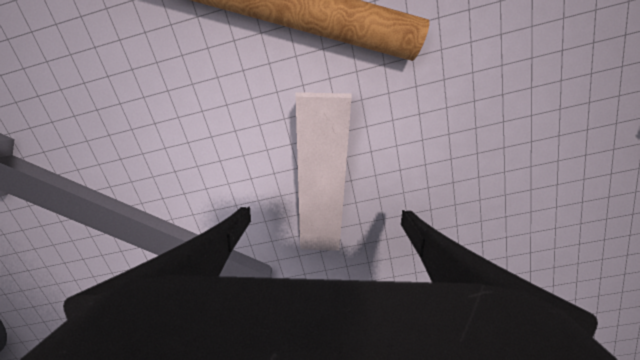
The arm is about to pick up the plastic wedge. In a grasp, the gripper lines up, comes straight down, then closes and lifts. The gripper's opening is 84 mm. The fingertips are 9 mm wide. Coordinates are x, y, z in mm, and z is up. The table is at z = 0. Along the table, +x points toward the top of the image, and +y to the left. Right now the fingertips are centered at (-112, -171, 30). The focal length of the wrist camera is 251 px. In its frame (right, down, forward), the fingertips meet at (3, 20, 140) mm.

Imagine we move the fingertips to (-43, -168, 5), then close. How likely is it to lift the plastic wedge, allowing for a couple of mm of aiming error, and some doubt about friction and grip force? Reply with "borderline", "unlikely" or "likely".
borderline

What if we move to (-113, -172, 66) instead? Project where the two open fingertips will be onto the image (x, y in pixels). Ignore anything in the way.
(228, 252) and (426, 257)

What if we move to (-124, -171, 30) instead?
(252, 232) and (399, 236)

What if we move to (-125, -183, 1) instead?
(282, 213) and (405, 216)

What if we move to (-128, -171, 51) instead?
(241, 260) and (409, 265)

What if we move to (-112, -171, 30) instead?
(251, 213) and (400, 216)

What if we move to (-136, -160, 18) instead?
(242, 240) and (374, 244)
